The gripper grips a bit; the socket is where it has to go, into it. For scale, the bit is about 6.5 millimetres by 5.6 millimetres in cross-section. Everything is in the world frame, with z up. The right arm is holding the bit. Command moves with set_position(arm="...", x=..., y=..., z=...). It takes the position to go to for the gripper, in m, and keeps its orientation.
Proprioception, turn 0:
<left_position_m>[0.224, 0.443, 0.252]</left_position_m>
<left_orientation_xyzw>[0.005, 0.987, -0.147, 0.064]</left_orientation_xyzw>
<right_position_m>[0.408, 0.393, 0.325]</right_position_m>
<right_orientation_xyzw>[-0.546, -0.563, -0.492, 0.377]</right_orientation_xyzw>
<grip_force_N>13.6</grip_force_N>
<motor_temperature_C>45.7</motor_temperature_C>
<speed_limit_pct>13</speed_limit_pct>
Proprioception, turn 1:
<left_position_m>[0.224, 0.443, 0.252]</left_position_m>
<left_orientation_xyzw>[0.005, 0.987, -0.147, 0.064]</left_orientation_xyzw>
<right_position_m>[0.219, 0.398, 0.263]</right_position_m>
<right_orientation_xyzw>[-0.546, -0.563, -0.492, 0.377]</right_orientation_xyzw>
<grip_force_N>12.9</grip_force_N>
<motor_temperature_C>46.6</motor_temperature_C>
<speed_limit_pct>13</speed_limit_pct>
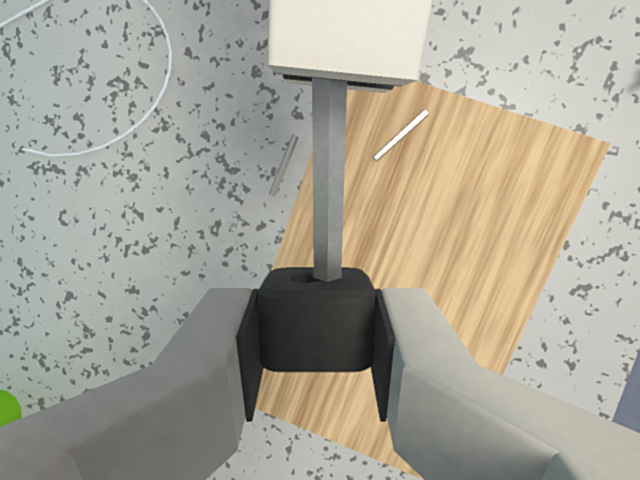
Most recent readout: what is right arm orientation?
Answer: [-0.546, -0.563, -0.492, 0.377]
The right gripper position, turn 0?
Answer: [0.408, 0.393, 0.325]
